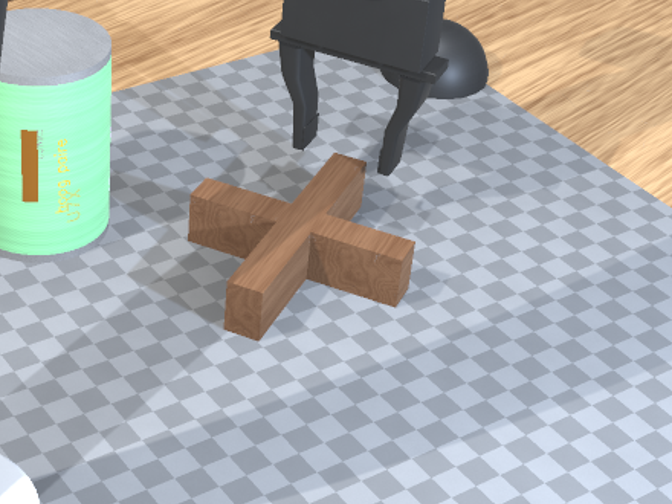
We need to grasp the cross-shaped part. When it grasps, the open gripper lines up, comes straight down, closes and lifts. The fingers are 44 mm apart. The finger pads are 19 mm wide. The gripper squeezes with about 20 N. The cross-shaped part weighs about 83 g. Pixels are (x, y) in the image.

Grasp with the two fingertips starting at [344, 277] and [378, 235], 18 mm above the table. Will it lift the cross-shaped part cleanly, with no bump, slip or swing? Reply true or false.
true
